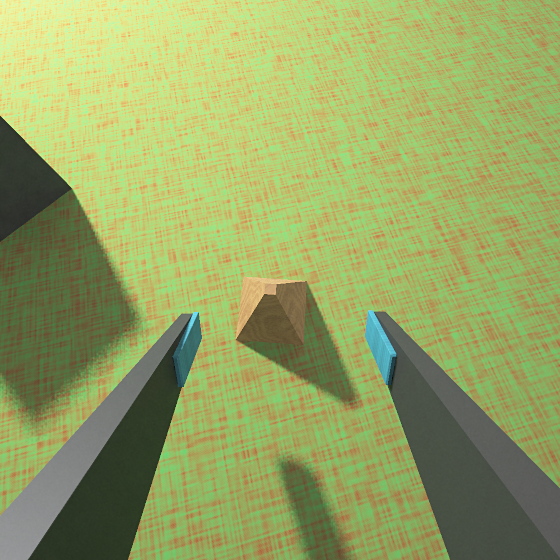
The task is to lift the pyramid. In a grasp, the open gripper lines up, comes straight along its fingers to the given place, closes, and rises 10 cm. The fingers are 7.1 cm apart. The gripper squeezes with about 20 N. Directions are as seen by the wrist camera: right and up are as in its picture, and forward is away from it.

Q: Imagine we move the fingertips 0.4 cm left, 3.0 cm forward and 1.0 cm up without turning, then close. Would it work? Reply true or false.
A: true

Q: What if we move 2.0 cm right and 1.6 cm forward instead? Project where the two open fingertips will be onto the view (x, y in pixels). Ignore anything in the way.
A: [250, 320] and [398, 318]

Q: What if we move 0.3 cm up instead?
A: [201, 318] and [367, 316]

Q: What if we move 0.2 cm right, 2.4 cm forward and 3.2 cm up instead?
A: [215, 254] and [356, 253]

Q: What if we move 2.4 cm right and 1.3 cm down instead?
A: [257, 356] and [422, 354]

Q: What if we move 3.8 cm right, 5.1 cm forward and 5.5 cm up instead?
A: [286, 219] and [407, 218]

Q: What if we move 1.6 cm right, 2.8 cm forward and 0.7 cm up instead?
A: [244, 304] and [381, 302]

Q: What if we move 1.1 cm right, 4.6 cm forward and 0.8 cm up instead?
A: [239, 299] and [363, 298]

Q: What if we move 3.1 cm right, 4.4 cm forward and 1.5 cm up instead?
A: [273, 287] and [398, 286]
